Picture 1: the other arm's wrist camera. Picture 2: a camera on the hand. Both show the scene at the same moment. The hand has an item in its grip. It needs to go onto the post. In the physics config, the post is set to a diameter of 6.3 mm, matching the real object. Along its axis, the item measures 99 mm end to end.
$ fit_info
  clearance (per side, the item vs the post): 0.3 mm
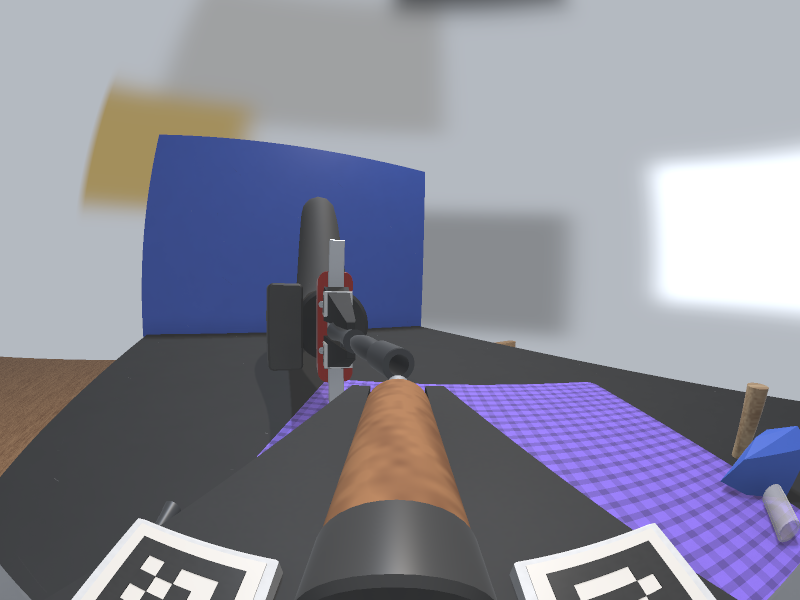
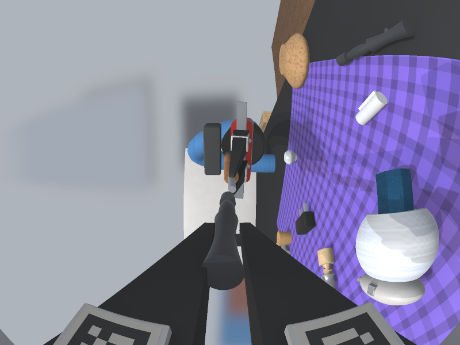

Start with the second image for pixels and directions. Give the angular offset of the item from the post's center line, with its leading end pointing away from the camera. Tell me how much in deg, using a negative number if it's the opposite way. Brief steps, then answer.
If it were straight, the item would be seen about 34° from end-on
It's seen about 12° from end-on
Its tail end leans 34 - 12 = 22° towards the camera, so its leading end points away from the camera
So: +22
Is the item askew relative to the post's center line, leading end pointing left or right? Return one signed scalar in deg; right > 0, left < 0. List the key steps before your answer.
Leading end at [227, 198]
50 mm back along its center line: [226, 218]
If it were straight, that would be at [229, 248]
The difference has a component of 1.1 px left
At about 1.9 px/mm, that's 1.1 / 1.9 = 0.6 mm
Its tail end leans asin(0.6 / 50) = 1° that way, so its leading end points right
So: +1
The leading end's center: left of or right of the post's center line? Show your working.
Leading end at [227, 198], post at [232, 189]
Gap along the axis ≈ 12.7 mm
Pushed straight on, it lands at [227, 189]
Its miss has a component of 4.6 px left
Scale that way ≈ 1.21 px/mm
Offset = 4.6 / 1.21 = 3.8 mm
So: Left
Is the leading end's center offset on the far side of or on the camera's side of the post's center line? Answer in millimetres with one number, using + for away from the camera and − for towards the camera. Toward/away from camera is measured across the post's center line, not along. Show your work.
The second image: leading end at [227, 198], post at [232, 189]
The first image: leading end at [399, 365], post at [397, 386]
Let g be the gap along the axis, d the offset away from the second image's camera, and s the offset to the right in the second image
s ≈ -3.8 mm
In the second image it looks 6.6 mm out along the axis: 0.52 g + 0.86 d + 0.02 s = 6.6
In the first image it looks 0.3 mm across the axis (right is positive): 1.0 d - 0.05 s = 0.3
Solving: g = 12.7 mm, d = 0.1 mm
So: +0.1
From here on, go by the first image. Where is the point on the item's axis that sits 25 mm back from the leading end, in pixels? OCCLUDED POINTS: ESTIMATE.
[374, 351]
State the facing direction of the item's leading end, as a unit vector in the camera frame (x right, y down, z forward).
[0.38, 0.02, -0.92]
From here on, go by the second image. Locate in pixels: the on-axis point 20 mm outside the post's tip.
[233, 203]
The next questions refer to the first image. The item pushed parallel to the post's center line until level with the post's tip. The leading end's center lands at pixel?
[399, 373]
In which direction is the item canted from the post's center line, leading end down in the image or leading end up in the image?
Down
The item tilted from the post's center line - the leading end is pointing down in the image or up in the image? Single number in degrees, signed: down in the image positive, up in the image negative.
+2
